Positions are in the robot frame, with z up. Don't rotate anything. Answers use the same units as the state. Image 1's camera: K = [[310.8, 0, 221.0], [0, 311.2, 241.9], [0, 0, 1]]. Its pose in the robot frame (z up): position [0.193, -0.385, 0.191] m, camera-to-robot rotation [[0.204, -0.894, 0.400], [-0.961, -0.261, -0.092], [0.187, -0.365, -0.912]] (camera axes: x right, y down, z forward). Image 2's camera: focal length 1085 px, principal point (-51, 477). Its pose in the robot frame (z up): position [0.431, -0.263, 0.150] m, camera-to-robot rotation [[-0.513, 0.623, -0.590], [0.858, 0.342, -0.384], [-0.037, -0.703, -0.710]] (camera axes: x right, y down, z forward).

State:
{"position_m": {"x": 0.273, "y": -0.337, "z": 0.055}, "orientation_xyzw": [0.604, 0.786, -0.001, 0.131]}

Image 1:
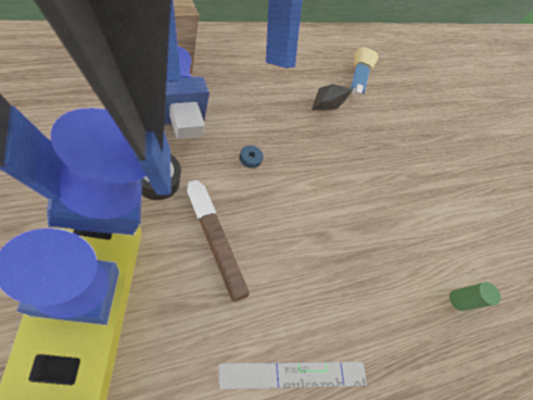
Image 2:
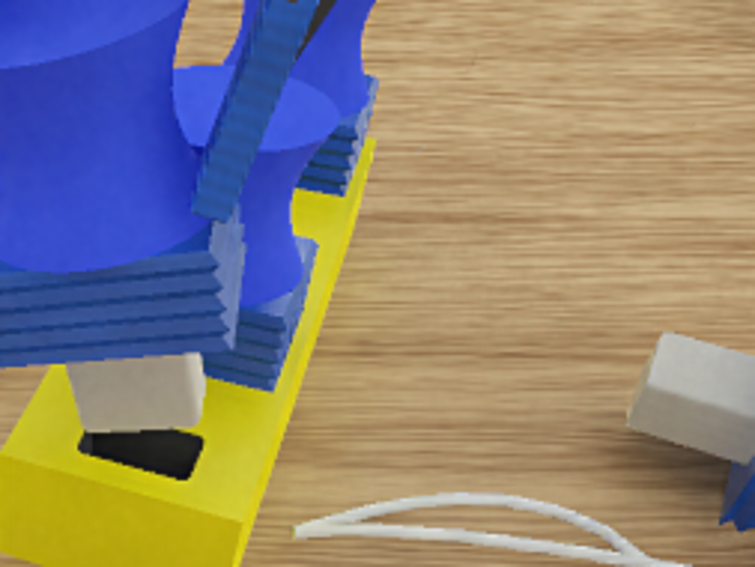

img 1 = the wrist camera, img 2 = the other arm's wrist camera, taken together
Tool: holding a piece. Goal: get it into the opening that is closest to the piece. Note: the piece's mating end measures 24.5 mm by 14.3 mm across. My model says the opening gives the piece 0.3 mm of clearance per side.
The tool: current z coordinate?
0.055 m
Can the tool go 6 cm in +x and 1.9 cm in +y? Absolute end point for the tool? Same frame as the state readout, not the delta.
{"x": 0.333, "y": -0.318, "z": 0.055}
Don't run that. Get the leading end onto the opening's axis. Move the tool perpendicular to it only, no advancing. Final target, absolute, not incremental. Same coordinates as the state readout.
{"x": 0.273, "y": -0.337, "z": 0.055}
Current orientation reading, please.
[0.604, 0.786, -0.001, 0.131]
